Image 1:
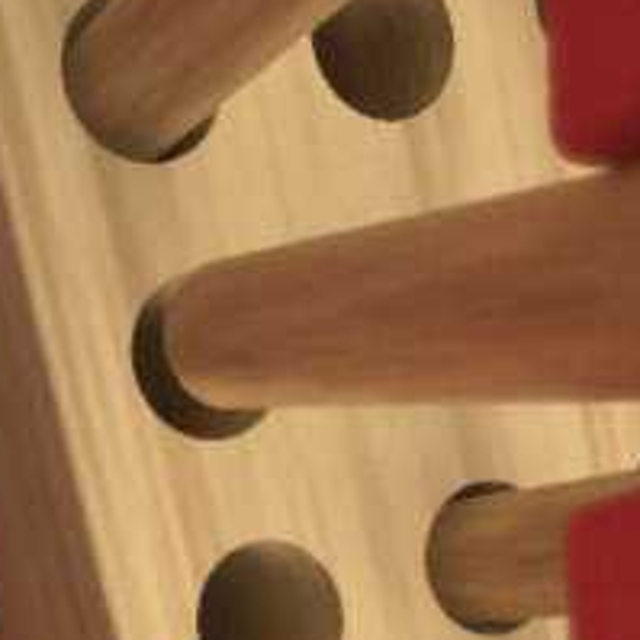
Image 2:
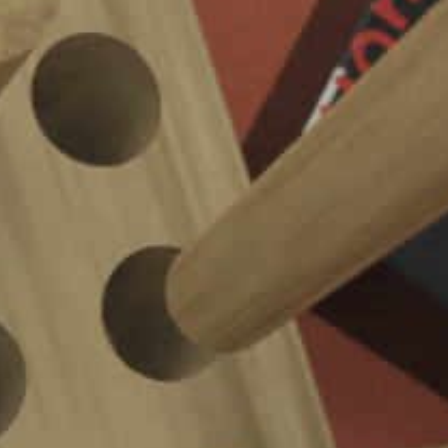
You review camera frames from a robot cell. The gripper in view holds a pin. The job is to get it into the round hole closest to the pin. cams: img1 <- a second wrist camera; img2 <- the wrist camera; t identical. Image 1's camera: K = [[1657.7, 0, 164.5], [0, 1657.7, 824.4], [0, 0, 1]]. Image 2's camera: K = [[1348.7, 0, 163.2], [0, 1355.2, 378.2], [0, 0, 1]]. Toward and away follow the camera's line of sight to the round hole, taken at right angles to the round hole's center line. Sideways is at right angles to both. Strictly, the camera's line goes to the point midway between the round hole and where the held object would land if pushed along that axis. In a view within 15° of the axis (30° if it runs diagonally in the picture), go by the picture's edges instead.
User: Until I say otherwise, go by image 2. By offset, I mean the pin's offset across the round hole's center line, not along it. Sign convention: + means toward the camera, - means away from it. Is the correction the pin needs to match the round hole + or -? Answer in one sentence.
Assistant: The correction is +.
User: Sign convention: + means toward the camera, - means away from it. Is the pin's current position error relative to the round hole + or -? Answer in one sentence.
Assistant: The error is -.
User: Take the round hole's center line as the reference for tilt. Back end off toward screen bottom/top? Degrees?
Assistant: Toward screen top, 7°
